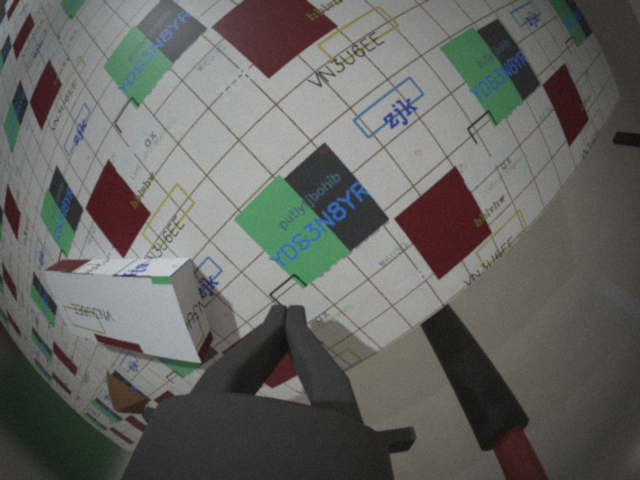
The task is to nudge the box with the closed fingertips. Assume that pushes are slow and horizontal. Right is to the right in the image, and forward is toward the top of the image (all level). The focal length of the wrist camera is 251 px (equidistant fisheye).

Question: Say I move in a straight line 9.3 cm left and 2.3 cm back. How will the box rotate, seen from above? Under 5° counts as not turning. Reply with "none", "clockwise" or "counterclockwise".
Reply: clockwise

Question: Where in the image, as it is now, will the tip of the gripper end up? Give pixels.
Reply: (161, 337)

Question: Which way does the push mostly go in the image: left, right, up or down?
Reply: left

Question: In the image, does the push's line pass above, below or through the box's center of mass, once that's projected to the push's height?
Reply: Below it

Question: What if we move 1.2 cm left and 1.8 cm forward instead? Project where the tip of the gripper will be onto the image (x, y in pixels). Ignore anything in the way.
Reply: (263, 294)

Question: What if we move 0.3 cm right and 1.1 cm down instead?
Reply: (295, 310)
